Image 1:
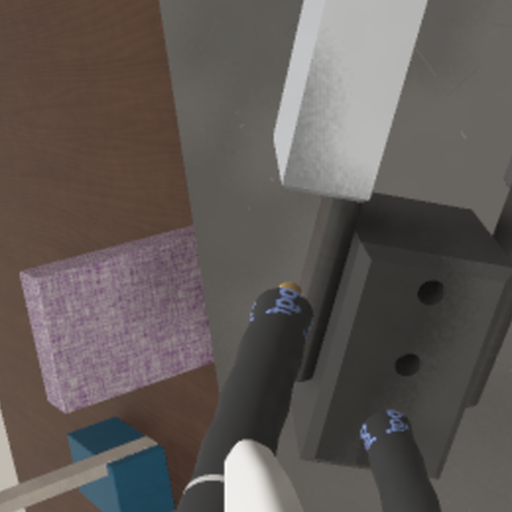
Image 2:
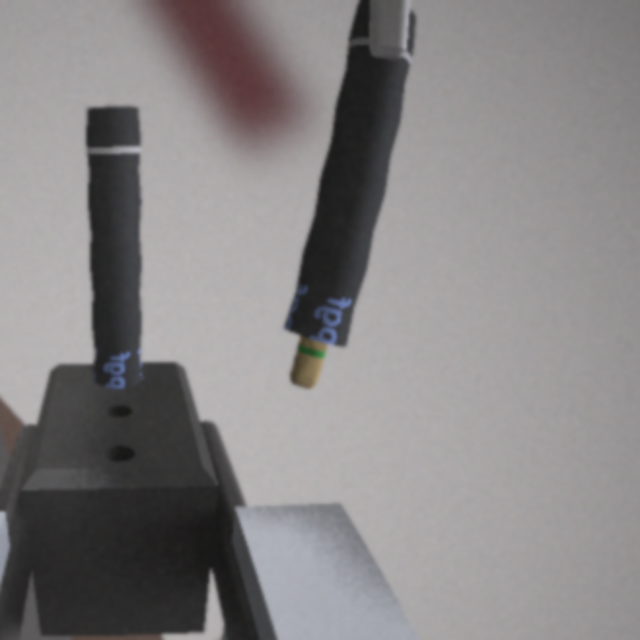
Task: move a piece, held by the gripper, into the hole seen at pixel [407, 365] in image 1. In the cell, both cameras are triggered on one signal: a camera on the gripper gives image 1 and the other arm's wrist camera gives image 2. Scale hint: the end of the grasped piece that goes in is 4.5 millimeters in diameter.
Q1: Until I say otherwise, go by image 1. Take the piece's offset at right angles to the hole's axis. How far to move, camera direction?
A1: 28.5 mm away from the camera.
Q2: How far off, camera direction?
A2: 28.5 mm too close to the camera.
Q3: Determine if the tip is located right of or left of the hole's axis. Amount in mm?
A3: left, 15.9 mm
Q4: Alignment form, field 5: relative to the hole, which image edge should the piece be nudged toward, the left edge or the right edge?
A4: Right edge
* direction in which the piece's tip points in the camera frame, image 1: [0.23, -0.56, 0.80]
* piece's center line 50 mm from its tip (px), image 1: (227, 488)
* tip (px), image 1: (290, 290)
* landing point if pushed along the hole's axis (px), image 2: (292, 453)
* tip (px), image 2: (301, 385)
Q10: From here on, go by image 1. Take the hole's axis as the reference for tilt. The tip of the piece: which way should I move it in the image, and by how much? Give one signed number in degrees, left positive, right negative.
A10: 15°
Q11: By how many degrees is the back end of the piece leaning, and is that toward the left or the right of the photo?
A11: 15°, toward the left.
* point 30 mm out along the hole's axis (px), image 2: (115, 246)
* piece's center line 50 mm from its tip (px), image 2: (375, 75)
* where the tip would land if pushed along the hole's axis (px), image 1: (284, 263)
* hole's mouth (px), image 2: (118, 411)
